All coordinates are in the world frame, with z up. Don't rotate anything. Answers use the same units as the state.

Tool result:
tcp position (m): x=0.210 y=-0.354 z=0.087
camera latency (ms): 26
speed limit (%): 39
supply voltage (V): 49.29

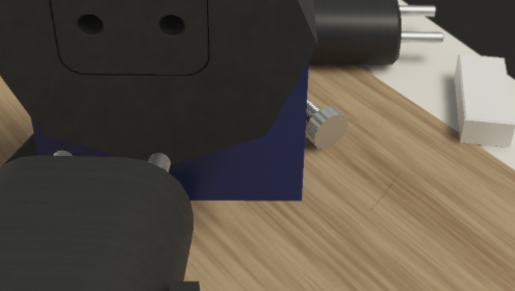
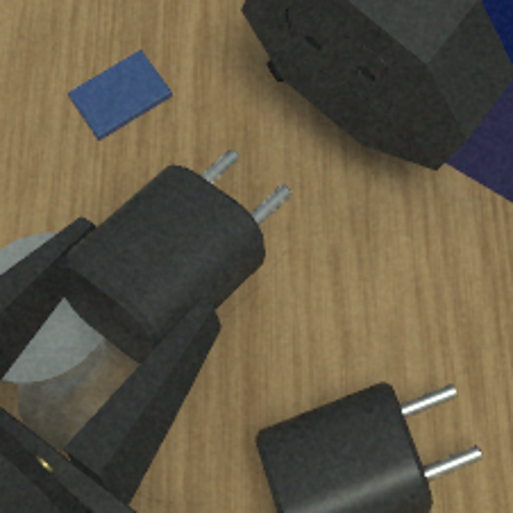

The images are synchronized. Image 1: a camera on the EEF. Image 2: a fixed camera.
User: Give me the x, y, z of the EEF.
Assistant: x=0.210 y=-0.354 z=0.087

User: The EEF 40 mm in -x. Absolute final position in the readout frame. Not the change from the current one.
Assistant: x=0.170 y=-0.354 z=0.087
